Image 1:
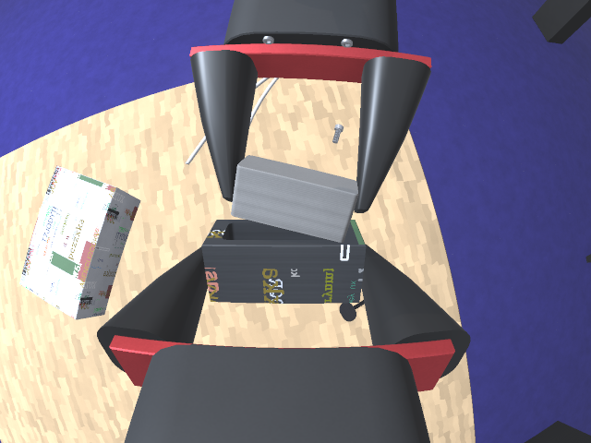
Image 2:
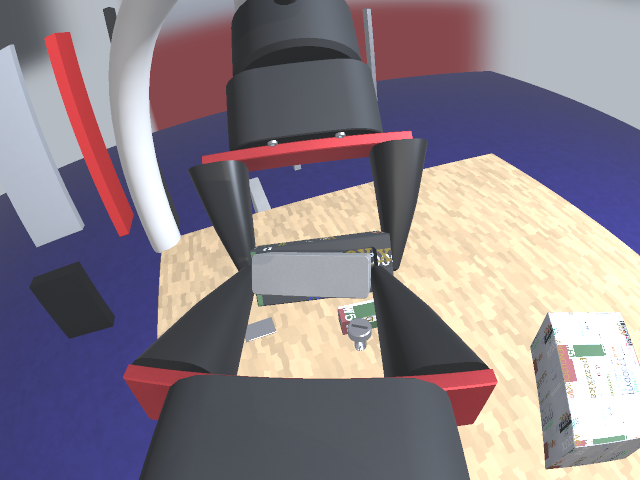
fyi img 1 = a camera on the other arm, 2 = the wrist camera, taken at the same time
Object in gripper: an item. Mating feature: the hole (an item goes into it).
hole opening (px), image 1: (280, 230)
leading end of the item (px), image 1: (289, 220)
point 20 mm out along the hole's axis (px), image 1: (279, 187)
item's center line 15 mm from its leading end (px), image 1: (296, 188)
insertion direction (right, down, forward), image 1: [0.00, 0.92, 0.40]
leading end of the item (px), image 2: (318, 270)
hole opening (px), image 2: (327, 271)
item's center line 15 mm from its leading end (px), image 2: (311, 274)
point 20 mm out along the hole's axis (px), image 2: (329, 278)
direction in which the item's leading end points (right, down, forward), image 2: [0.18, -0.02, 0.98]
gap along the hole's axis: 6 mm
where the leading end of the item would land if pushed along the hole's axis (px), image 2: (318, 268)
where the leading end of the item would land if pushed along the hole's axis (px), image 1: (289, 232)
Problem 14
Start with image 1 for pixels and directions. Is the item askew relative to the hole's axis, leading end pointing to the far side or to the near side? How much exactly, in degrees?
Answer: 6° to the far side
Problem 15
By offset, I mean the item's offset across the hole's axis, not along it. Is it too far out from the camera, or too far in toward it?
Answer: Too far in toward the camera, 2 mm.
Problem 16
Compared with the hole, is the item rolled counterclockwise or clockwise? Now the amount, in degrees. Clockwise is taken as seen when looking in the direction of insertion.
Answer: 7° clockwise
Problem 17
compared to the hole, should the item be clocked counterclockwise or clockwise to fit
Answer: counterclockwise
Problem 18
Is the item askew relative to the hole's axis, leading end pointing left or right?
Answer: left
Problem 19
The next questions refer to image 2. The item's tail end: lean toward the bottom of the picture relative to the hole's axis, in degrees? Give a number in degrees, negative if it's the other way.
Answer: -4
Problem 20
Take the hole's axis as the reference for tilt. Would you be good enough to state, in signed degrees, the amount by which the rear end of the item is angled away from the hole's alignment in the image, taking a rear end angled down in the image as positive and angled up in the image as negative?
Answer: -4°
